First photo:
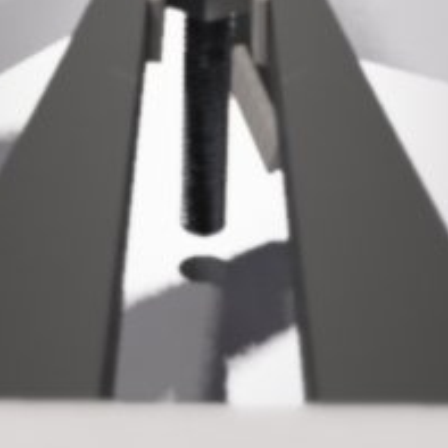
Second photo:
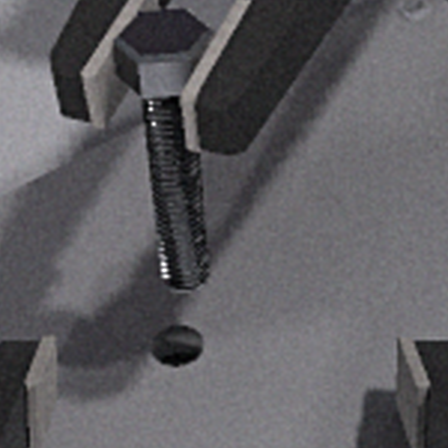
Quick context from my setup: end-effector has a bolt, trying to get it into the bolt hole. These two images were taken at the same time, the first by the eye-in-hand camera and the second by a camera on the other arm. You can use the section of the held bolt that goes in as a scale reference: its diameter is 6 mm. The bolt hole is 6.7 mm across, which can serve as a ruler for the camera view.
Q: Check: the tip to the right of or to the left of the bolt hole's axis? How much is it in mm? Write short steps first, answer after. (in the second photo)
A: Tip at (185, 277), bolt hole at (177, 345)
Gap along the axis ≈ 8.5 mm
Pushed straight in, it lands at (190, 323)
Its miss has a component of 16.1 px to the right
Scale that way ≈ 8.05 px/mm
Offset = 16.1 / 8.05 = 2.0 mm
=> right, 2.0 mm

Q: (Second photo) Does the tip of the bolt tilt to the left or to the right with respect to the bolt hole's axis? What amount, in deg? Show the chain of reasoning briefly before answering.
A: Tip at (185, 277)
30 mm back along its center line: (166, 71)
If it were straight, that would be at (160, 84)
The difference has a component of 7.2 px to the right
At about 9.48 px/mm, that's 7.2 / 9.48 = 0.8 mm
Its tail end leans asin(0.8 / 30) = 2° that way, so its tip points to the left
=> left, 2 degrees

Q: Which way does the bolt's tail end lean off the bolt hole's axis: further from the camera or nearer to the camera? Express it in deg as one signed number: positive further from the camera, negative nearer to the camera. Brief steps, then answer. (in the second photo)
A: Tip at (185, 277)
30 mm back along its center line: (166, 71)
If it were straight, that would be at (160, 84)
The difference has a component of 12.9 px further from the camera
At about 6.11 px/mm, that's 12.9 / 6.11 = 2.1 mm
Its tail end leans asin(2.1 / 30) = 4° that way, so its tip points nearer to the camera
=> 4

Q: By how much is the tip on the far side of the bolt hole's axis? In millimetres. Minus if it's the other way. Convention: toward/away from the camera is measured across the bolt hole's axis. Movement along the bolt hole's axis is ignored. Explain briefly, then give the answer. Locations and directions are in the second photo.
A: The second photo: tip at (185, 277), bolt hole at (177, 345)
The first photo: tip at (203, 224), bolt hole at (203, 267)
Let g be the gap along the axis, d the offset away from the second photo's camera, and s the offset to the right in the second photo
s ≈ 2.0 mm
In the second photo it looks 8.0 mm out along the axis: 0.65 g + 0.76 d - 0.01 s = 8.0
In the first photo it looks 5.0 mm out along the axis: 0.84 g - 0.47 d - 0.26 s = 5.0
Solving: g = 8.4 mm, d = 3.3 mm
=> 3.3
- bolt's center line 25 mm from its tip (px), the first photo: (207, 39)
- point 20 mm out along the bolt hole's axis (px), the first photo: (204, 123)
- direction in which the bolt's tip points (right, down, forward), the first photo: [-0.01, 0.91, 0.42]
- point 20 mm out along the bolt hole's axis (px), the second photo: (161, 232)
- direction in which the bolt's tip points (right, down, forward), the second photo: [0.07, 0.70, 0.71]
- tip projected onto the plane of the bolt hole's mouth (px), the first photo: (202, 285)
